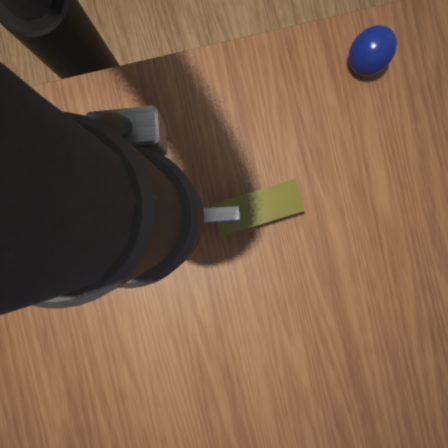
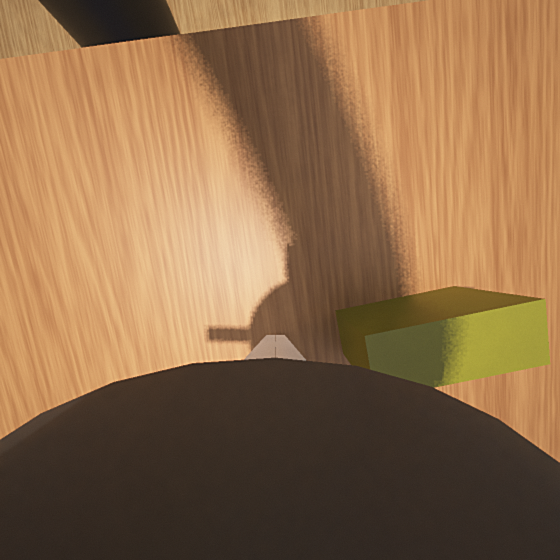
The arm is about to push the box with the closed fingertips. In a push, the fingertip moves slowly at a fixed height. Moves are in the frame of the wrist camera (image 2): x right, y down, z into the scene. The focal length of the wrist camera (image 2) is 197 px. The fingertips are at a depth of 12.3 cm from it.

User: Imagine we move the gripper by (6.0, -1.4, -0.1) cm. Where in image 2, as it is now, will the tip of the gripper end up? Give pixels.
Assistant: (371, 318)

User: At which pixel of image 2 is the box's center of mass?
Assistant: (422, 332)

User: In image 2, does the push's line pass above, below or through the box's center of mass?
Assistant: Above it

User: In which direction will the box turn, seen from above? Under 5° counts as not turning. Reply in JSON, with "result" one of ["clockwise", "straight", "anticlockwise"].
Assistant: {"result": "clockwise"}

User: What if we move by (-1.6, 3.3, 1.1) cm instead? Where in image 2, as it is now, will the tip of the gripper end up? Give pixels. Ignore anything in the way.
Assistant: (253, 383)

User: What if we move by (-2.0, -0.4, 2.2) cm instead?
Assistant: (249, 325)

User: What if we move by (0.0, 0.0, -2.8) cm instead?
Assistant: (273, 357)
